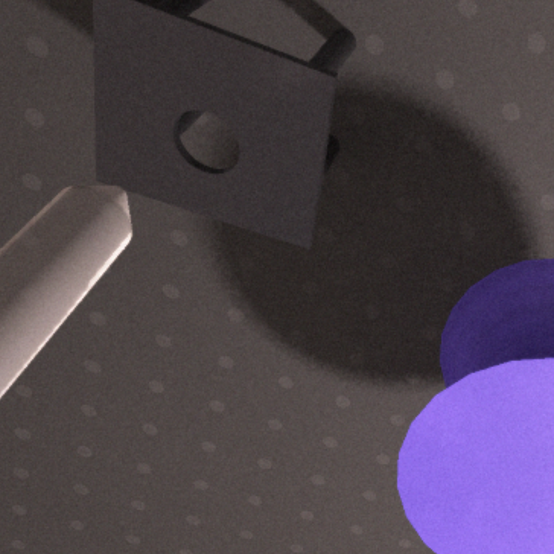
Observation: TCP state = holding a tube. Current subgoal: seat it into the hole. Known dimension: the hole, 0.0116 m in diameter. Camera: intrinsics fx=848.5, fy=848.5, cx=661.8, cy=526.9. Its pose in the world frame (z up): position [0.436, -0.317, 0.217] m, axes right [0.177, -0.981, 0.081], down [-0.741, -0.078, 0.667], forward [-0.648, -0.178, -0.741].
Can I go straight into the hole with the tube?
No. Swing the tube's back end 2.4° toward the top of the picture, pivoting on its leading end. Move the tube 0.0045 m toward the bottom of the picture. Then guide it straight in.
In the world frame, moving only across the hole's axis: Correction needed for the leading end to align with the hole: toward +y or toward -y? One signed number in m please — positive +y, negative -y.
-0.0009
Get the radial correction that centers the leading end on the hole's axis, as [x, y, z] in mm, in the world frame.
[-4.4, -0.9, 0.0]
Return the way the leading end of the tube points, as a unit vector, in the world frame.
[0.04, 0.00, -1.00]
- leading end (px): (117, 193)
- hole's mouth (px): (206, 142)
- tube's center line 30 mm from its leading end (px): (26, 291)
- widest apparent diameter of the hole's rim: 74 px
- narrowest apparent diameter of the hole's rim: 54 px
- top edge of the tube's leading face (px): (114, 185)
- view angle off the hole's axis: 27.3°
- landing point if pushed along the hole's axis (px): (197, 117)
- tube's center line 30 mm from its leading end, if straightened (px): (24, 282)
